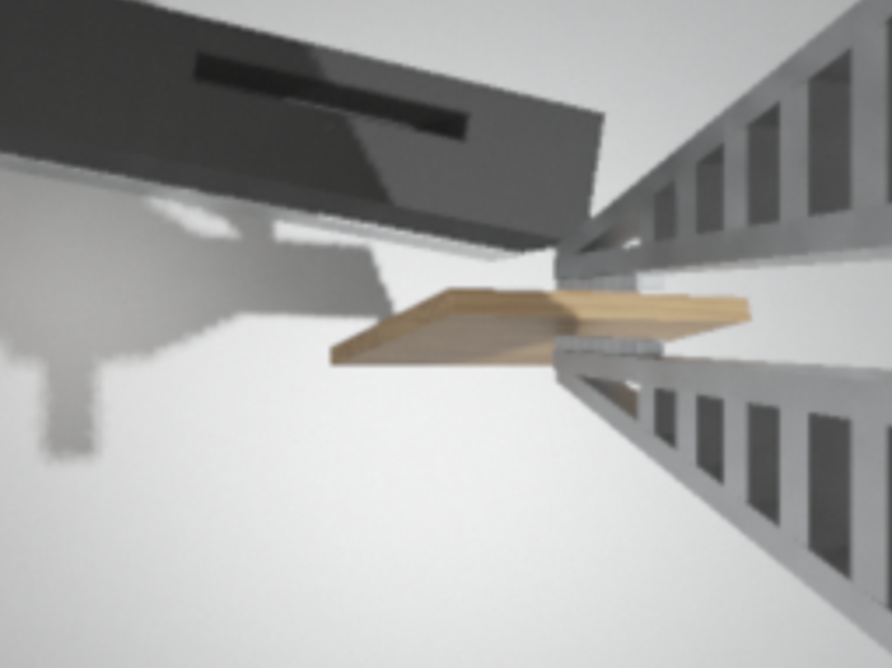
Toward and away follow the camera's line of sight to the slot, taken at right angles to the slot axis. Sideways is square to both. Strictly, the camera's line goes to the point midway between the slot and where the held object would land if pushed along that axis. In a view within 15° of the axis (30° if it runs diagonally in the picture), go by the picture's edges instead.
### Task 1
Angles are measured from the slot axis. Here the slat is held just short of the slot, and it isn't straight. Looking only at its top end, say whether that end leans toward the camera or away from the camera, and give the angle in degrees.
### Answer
Away from the camera, 13°
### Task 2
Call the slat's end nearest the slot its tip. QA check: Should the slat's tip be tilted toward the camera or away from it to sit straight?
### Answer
The tip should be tilted 13° away from the camera.
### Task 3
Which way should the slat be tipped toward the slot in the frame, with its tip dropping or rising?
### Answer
rising
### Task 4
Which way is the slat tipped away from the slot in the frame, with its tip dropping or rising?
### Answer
dropping
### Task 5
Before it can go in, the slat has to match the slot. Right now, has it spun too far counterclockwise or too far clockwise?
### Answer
counterclockwise
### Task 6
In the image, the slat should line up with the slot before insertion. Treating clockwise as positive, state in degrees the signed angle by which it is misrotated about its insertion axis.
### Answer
-9°
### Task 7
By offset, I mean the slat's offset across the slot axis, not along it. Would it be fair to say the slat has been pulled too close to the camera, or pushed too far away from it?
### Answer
pushed
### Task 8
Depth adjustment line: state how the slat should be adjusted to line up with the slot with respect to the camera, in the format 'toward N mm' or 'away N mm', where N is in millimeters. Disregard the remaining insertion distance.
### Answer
toward 3 mm
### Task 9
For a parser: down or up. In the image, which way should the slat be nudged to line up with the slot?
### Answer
up
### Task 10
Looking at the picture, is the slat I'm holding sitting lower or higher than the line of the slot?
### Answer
lower
